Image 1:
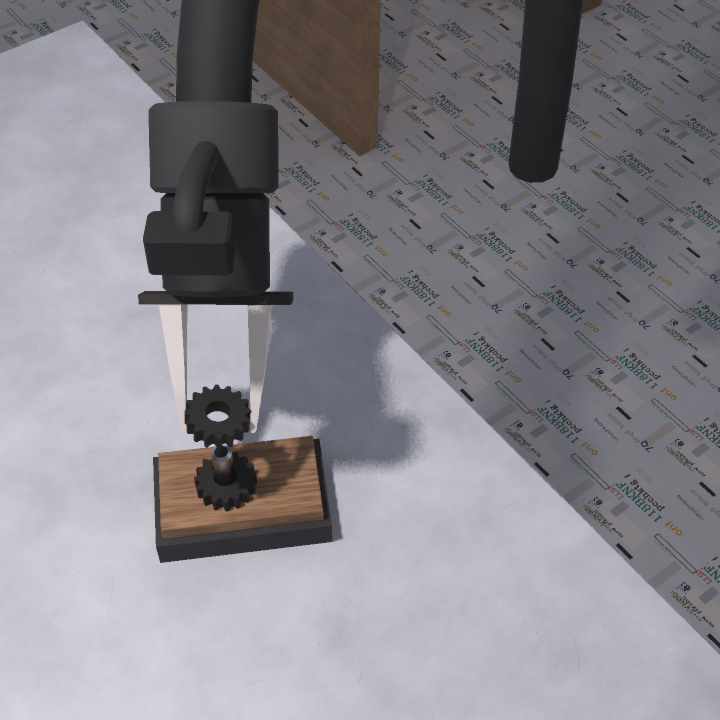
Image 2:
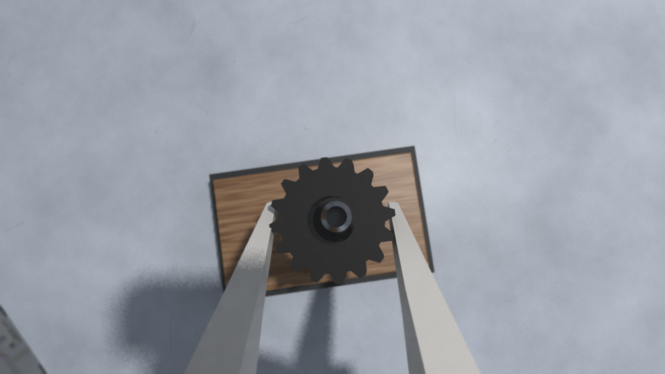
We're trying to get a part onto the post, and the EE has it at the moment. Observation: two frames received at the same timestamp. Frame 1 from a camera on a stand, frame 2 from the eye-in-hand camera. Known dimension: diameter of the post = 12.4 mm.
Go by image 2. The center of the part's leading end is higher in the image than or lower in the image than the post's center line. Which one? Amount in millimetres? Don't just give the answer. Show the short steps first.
Leading end at (335, 219), post at (336, 216)
Gap along the axis ≈ 29.6 mm
Pushed straight on, it lands at (334, 219)
Its miss has a component of 2.8 px down in the image
Scale that way ≈ 2.54 px/mm
Offset = 2.8 / 2.54 = 1.1 mm
=> lower, 1.1 mm
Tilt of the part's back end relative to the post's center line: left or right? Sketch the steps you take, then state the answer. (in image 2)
Leading end at (335, 219)
10 mm back along its center line: (331, 220)
If it were straight, that would be at (335, 219)
The difference has a component of 4.0 px left
At about 3.36 px/mm, that's 4.0 / 3.36 = 1.2 mm
Its back end leans asin(1.2 / 10) = 7° that way, so its leading end points right
=> left
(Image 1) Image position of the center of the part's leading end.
(217, 421)
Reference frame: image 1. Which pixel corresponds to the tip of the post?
(221, 451)
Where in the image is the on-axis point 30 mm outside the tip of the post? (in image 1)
(216, 422)
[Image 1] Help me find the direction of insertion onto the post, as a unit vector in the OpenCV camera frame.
[0.00, 0.62, 0.78]
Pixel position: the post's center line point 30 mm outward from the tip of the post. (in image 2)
(337, 216)
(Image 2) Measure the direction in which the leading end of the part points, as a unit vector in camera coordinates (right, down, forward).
[0.12, 0.07, 0.99]
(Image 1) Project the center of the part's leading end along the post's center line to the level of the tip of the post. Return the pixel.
(222, 450)
